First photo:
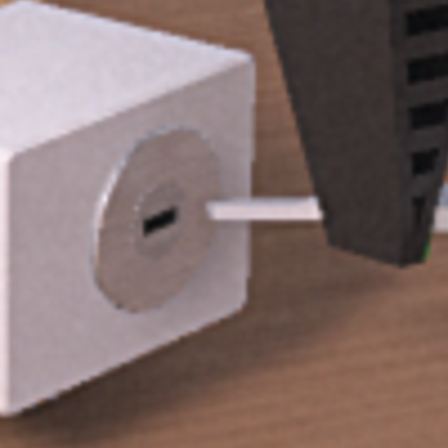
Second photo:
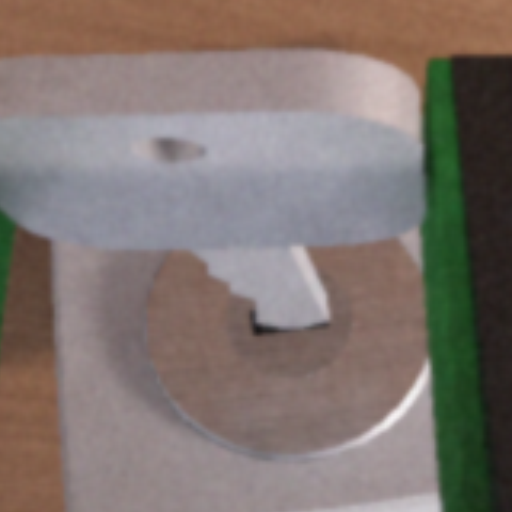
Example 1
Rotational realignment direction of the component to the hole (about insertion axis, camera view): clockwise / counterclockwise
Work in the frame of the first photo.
counterclockwise
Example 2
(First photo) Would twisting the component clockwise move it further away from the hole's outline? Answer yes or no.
Yes
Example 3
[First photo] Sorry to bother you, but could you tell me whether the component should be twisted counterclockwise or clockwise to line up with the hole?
Counterclockwise
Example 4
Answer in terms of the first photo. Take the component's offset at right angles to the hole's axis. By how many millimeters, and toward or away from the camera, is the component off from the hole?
2 mm toward the camera.
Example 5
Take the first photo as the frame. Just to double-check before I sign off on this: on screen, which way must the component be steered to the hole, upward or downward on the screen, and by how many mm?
Downward, 4 mm
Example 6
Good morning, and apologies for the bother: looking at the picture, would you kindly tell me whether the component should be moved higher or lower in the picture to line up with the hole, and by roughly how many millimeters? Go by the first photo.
Lower, by 4 mm
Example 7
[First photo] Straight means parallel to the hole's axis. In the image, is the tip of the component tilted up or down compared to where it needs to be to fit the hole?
down
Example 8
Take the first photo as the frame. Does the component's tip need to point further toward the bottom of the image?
No
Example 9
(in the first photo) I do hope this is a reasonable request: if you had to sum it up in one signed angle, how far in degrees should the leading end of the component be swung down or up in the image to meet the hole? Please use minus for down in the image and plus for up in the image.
+14°
